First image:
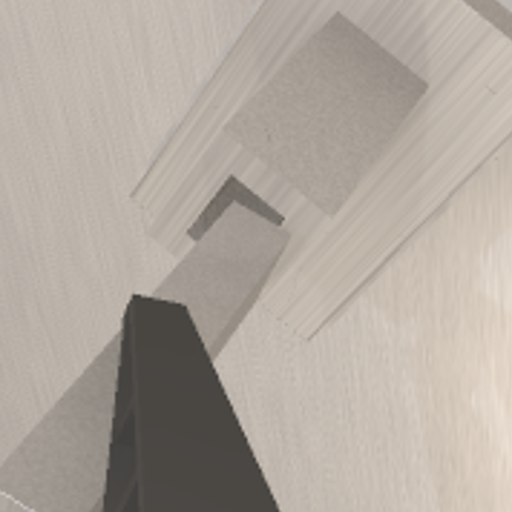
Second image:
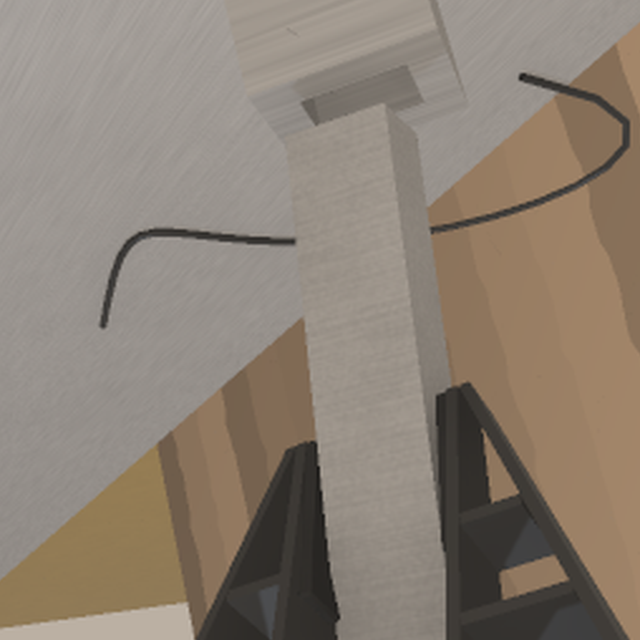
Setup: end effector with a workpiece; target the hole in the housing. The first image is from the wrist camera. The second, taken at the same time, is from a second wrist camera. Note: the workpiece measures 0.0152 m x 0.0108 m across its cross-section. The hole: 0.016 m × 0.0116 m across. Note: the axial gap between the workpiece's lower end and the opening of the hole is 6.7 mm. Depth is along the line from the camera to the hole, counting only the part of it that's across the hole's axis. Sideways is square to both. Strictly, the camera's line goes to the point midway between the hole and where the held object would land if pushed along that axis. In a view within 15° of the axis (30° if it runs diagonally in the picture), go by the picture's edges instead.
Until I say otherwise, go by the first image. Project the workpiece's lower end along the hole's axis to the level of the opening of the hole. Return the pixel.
[260, 233]
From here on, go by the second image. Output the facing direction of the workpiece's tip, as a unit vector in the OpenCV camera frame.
[-0.12, -0.95, 0.27]
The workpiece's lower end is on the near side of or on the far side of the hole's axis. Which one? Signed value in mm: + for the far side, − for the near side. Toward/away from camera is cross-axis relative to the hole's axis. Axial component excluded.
-3.8
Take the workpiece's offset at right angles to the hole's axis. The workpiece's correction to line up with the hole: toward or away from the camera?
Away
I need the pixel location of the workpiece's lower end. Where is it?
[351, 135]
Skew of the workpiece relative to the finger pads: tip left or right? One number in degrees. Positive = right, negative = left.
7
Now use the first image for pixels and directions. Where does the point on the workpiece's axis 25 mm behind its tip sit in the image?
[188, 323]
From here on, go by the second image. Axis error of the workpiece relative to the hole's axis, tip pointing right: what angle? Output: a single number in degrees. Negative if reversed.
7
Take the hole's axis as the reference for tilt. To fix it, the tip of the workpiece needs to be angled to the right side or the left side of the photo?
It needs to be angled to the left side.
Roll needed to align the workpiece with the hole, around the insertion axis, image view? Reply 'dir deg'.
cw 11
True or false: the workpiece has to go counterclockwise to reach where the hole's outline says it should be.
False.
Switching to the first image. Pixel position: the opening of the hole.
[234, 226]
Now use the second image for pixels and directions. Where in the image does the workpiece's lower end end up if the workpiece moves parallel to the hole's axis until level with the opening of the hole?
[340, 94]
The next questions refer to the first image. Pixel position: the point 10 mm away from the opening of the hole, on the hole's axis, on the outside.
[209, 255]
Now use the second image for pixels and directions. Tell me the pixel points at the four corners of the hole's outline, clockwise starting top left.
[299, 102], [406, 64], [424, 102], [323, 137]
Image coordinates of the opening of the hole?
[363, 102]
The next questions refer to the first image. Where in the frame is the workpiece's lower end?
[244, 253]
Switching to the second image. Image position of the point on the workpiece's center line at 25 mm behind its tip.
[372, 302]
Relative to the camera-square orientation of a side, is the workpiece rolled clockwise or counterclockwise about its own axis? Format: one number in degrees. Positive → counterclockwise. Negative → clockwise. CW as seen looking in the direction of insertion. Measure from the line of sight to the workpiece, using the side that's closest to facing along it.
23
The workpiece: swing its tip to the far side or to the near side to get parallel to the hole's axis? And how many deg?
1° to the far side
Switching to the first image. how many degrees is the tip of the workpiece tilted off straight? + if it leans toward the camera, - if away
-7°
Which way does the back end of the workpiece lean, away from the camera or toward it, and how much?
Toward the camera, 7 degrees.
